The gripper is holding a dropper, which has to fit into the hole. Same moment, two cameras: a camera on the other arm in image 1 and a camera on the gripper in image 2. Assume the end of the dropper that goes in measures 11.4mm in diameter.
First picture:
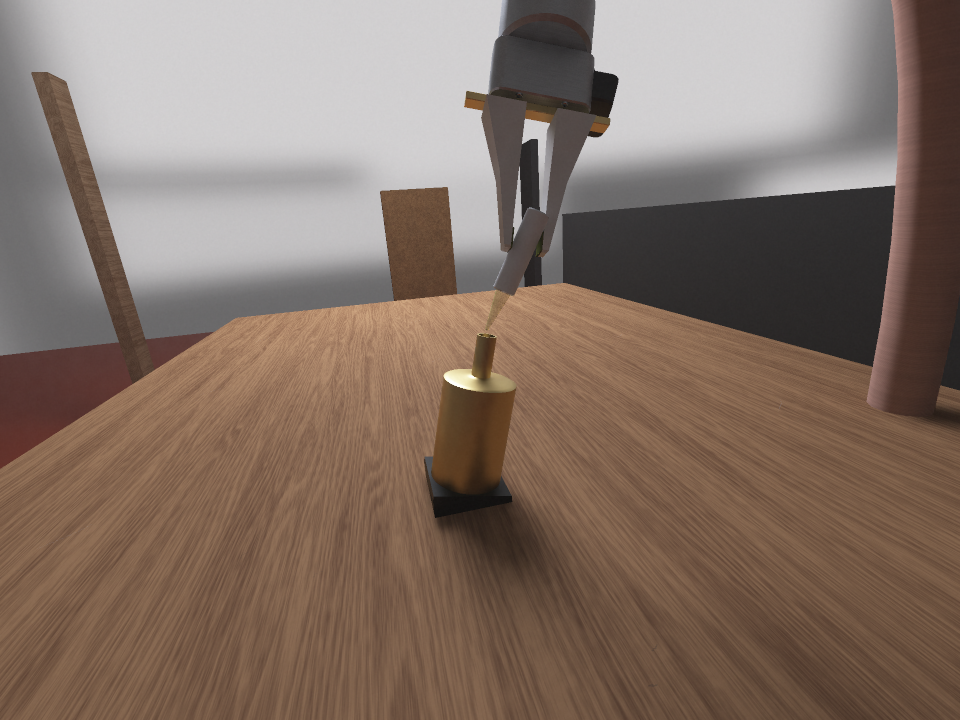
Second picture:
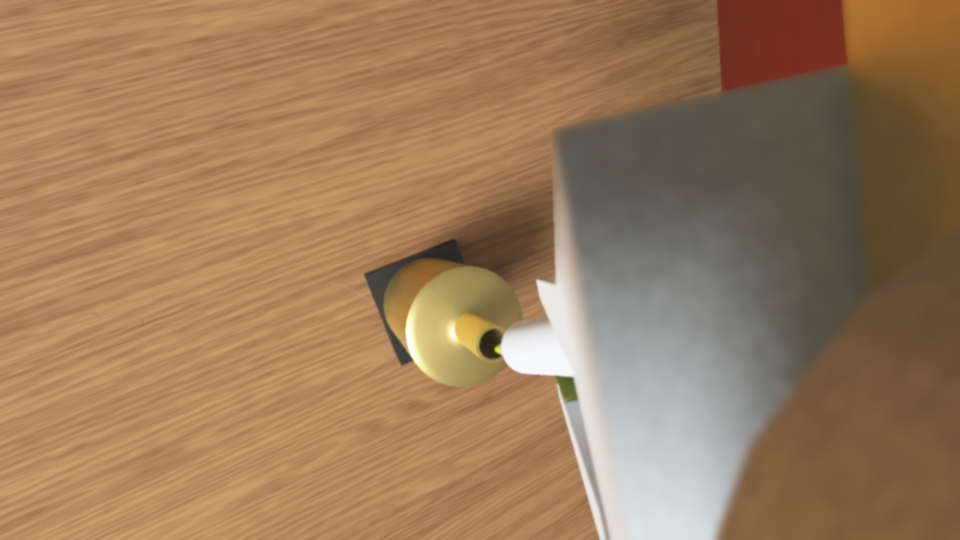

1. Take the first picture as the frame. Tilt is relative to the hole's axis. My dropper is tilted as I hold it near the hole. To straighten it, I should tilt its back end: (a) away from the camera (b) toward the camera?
b

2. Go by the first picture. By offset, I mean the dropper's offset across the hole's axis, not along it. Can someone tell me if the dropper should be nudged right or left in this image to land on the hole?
It should be nudged right.

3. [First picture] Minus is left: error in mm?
-1.1 mm

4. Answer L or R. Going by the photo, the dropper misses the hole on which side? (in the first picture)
L

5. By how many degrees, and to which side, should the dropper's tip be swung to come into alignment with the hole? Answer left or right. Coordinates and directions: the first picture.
15 degrees, right

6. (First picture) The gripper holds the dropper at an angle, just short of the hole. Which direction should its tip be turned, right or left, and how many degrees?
Right, 15 degrees

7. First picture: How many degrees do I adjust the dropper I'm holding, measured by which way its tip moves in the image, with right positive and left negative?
15°
